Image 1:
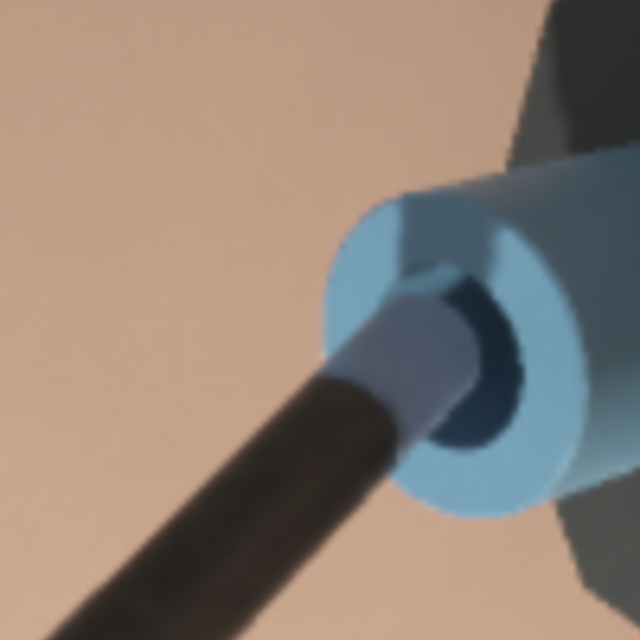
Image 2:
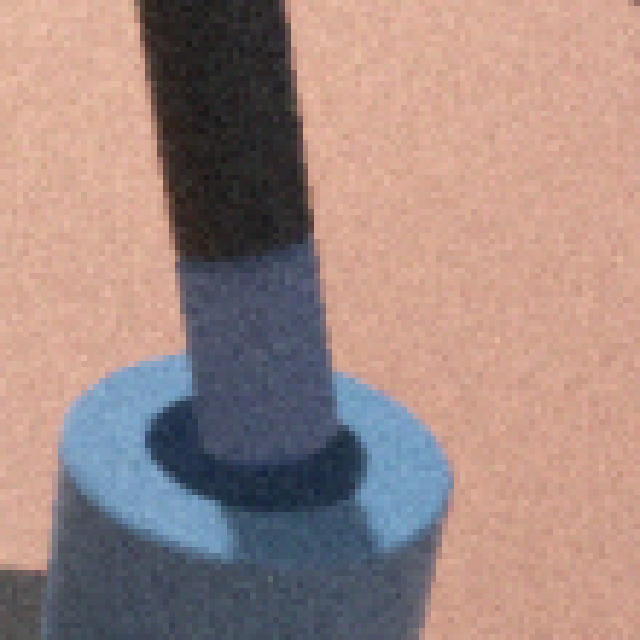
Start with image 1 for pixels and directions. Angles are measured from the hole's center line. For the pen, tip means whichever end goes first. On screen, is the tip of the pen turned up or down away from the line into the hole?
up
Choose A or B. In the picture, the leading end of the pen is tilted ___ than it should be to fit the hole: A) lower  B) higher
B
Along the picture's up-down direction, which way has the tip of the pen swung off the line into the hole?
Upward
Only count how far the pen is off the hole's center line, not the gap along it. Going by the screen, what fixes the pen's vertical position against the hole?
Bring it lower
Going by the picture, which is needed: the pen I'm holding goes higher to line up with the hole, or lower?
lower
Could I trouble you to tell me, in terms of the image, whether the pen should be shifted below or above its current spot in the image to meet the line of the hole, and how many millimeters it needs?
Below, 1.7 mm
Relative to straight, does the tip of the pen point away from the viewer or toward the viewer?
away
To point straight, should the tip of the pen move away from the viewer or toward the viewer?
toward
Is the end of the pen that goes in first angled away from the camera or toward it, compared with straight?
away
